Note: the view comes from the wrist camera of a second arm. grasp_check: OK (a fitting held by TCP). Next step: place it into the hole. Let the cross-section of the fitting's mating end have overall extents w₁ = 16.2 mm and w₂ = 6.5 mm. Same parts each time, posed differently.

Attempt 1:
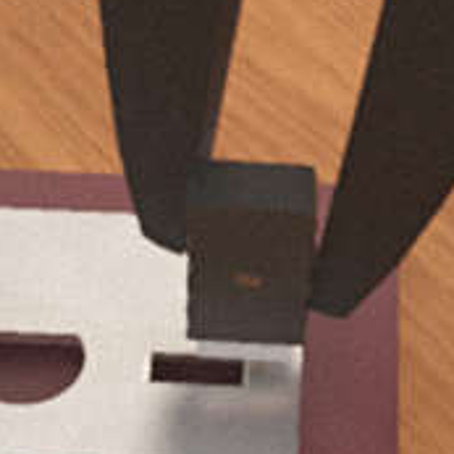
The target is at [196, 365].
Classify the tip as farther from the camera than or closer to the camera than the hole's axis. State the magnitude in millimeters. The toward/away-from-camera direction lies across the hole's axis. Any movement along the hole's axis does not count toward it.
farther, 0.8 mm

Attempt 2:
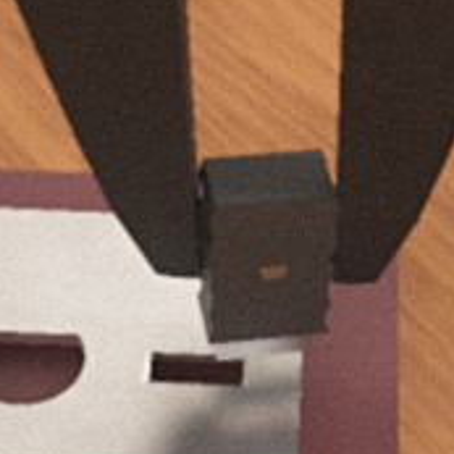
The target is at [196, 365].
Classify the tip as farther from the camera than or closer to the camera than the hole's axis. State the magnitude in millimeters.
closer, 0.7 mm
